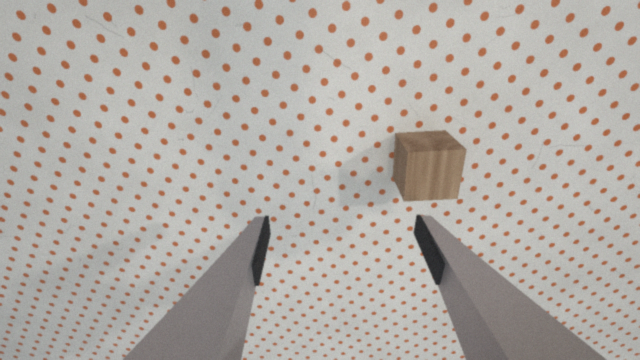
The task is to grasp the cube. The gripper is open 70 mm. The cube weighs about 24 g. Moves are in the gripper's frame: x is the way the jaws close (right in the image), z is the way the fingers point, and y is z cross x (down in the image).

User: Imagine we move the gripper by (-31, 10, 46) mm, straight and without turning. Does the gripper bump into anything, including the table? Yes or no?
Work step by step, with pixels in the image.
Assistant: Path of the gripper's tip: (342, 224) to (288, 193)
Height above the table: 78 mm to 33 mm
Nothing is in the way.
Answer: No
